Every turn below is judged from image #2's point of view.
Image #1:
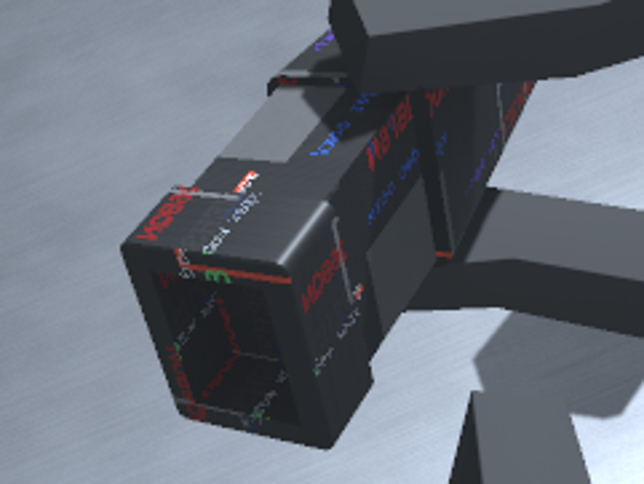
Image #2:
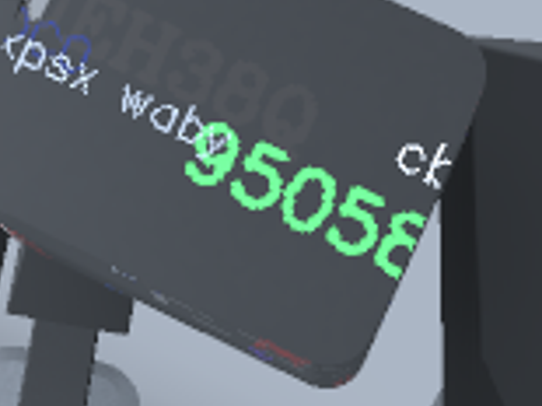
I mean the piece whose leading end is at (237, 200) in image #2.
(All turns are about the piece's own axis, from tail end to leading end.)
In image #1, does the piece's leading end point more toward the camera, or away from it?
toward

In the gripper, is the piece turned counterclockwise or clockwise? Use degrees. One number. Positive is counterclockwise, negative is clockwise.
-19.9
